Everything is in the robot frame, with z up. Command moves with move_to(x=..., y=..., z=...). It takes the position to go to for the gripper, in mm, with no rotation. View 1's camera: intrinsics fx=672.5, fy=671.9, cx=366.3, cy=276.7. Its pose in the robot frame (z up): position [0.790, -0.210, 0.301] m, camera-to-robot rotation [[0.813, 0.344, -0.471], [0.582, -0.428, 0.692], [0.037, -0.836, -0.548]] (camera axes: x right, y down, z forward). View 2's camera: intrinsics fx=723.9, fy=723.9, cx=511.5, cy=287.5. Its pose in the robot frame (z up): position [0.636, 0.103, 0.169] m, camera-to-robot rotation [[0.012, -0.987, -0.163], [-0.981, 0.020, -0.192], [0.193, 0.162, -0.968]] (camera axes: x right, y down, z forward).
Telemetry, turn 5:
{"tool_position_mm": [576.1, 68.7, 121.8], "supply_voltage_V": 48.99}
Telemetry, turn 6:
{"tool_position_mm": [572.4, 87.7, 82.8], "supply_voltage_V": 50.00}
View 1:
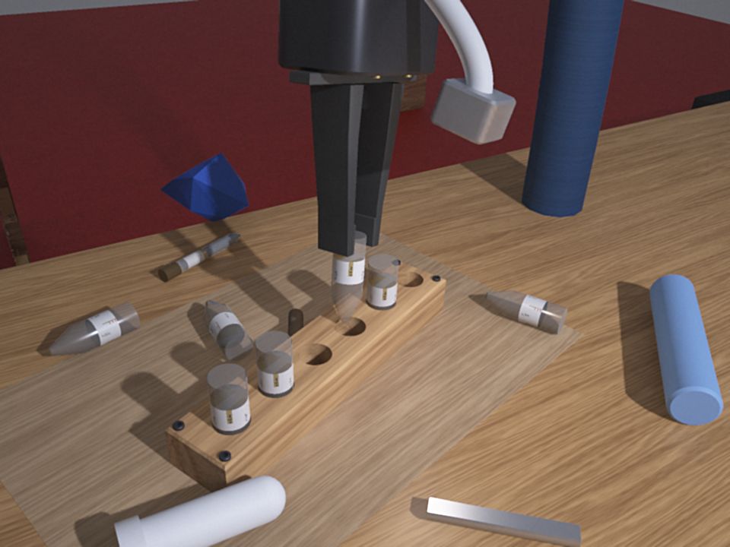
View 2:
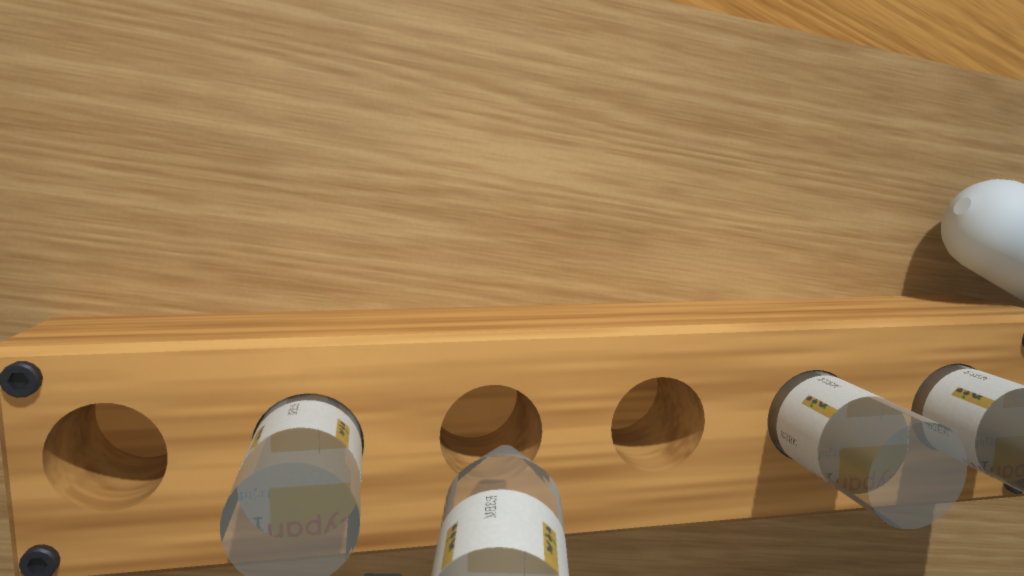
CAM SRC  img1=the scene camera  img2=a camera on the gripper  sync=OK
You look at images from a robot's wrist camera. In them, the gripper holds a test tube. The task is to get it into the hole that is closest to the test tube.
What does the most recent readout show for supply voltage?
50.00 V

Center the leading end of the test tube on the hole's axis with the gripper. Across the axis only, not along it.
move_to(x=575.3, y=89.8, z=82.8)
